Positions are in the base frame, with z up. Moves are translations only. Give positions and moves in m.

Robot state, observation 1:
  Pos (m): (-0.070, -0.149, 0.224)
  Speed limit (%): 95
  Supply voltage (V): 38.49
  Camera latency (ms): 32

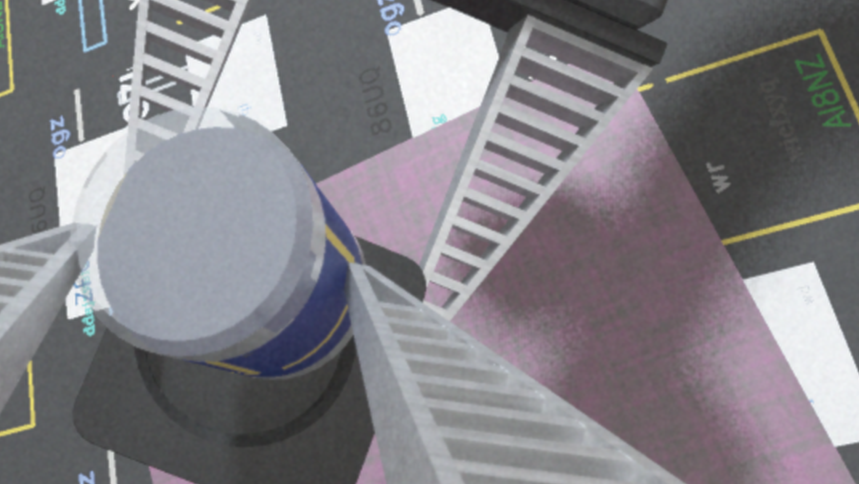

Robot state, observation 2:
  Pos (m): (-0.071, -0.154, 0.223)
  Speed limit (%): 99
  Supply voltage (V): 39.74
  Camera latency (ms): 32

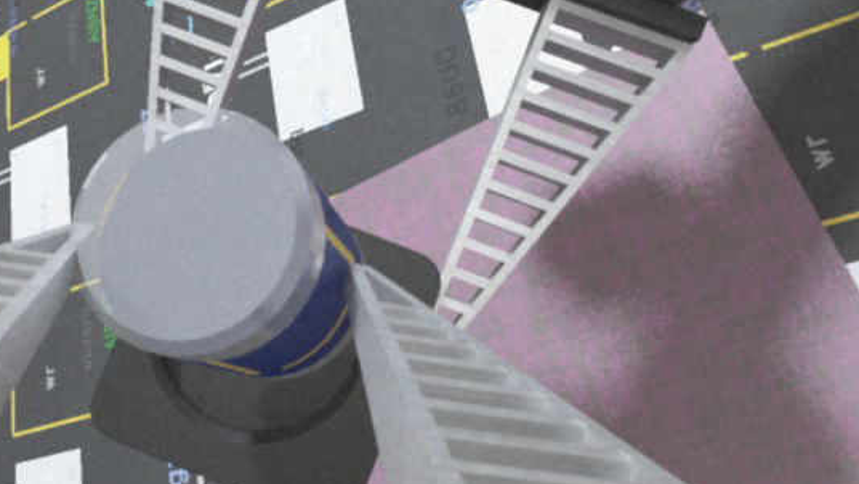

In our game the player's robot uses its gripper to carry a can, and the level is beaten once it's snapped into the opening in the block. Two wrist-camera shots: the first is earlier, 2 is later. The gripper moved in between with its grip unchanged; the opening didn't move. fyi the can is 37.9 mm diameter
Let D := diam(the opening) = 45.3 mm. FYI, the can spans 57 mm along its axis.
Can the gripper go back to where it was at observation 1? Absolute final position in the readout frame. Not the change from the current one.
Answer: (-0.070, -0.149, 0.224)
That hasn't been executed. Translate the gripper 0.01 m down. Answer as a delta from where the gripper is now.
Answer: (0.000, 0.000, -0.010)
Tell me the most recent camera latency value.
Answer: 32 ms
